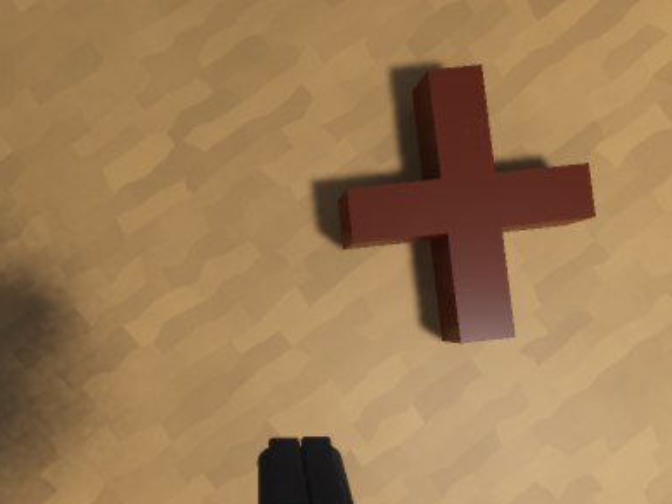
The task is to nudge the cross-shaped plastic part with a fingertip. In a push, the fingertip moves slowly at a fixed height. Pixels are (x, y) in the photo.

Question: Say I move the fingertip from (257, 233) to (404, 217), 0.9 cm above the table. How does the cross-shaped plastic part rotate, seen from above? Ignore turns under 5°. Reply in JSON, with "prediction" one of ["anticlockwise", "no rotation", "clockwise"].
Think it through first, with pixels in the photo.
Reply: In the photo, it goes mostly right.
The center of mass is at (461, 208).
The push's line passes through the center of mass.
Pushing right, through the center of mass, slides it with almost no turn.
Answer: {"prediction": "no rotation"}
